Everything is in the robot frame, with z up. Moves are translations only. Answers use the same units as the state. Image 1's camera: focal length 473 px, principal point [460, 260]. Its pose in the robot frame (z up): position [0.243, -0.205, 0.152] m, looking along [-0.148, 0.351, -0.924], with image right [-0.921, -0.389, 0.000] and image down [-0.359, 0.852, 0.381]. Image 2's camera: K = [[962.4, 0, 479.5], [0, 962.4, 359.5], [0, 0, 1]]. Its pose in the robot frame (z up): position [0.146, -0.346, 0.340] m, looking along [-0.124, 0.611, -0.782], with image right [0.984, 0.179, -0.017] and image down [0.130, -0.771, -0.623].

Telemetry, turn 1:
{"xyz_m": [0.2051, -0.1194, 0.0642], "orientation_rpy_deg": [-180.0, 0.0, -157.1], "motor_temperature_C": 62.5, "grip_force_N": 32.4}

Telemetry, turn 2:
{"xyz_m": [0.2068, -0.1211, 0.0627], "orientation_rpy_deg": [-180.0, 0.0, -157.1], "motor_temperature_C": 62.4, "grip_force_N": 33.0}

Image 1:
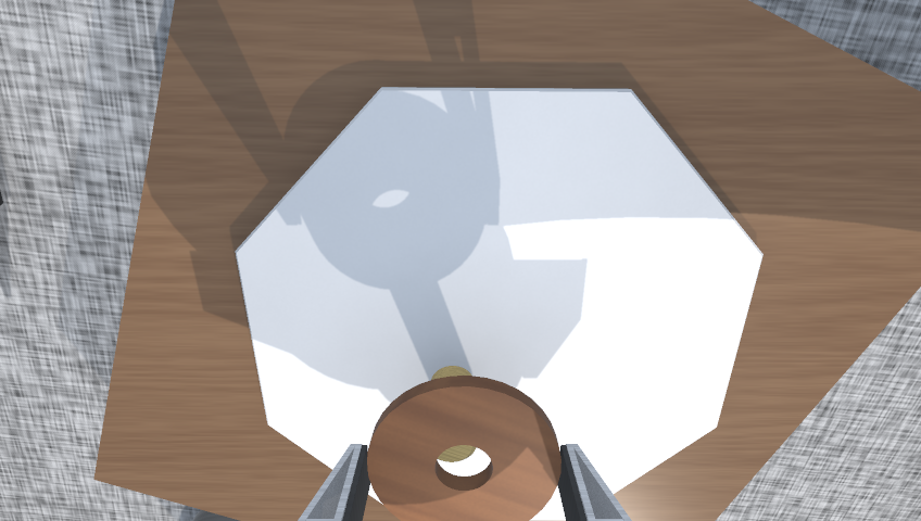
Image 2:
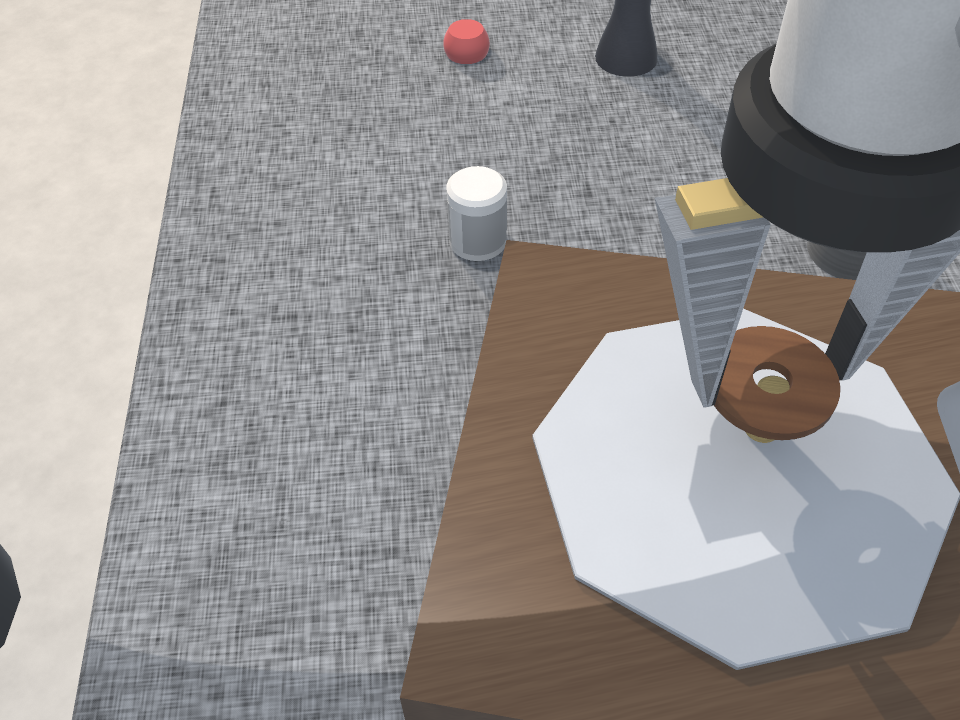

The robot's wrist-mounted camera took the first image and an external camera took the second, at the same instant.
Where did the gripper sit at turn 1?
[0.2051, -0.1194, 0.0642]
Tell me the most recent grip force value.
33.0 N
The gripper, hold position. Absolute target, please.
[0.2068, -0.1211, 0.0627]
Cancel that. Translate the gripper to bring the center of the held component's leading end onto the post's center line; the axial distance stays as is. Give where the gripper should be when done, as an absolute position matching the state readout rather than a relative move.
[0.2099, -0.1199, 0.0627]
